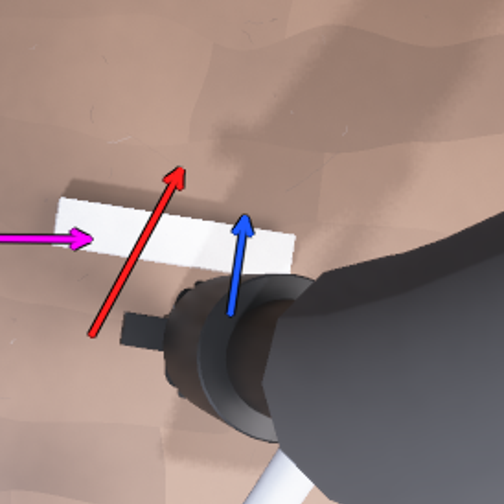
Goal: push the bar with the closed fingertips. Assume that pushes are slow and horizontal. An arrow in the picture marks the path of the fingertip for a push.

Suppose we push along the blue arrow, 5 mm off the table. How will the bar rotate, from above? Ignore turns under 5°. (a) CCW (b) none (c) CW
a
